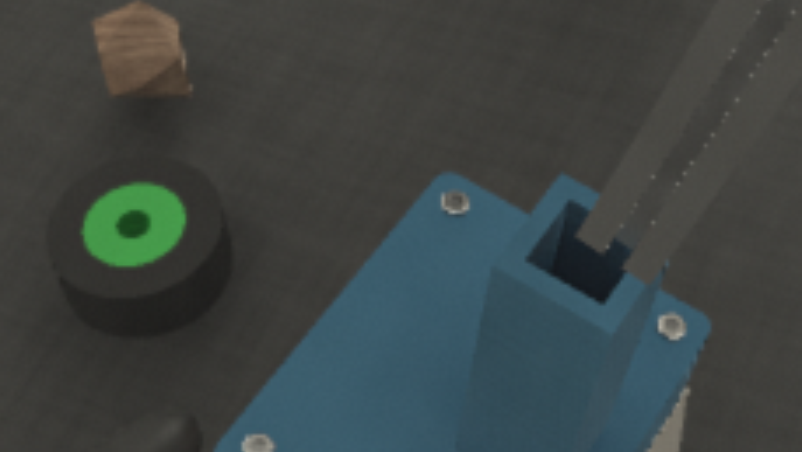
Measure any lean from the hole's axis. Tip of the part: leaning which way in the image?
Left
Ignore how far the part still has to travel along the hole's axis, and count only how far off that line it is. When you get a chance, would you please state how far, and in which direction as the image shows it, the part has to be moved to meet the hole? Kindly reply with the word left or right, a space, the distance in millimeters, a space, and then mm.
left 4 mm
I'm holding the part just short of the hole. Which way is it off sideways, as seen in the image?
Right.
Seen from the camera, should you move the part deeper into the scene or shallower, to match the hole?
Deeper
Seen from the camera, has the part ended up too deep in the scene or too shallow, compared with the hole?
Too shallow
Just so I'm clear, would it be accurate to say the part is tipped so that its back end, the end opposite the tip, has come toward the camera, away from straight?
Yes
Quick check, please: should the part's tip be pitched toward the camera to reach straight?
Yes
